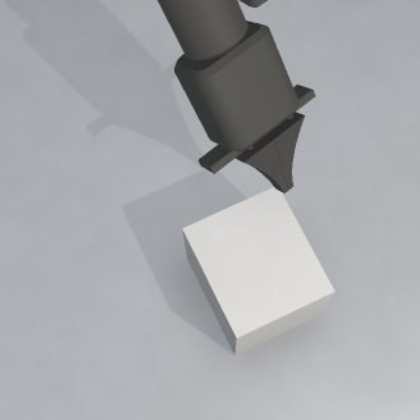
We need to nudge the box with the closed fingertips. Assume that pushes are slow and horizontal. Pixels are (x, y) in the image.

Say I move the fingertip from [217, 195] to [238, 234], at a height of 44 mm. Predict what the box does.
It slides along with almost no turn.

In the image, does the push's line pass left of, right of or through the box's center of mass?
Through it

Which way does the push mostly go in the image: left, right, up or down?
down
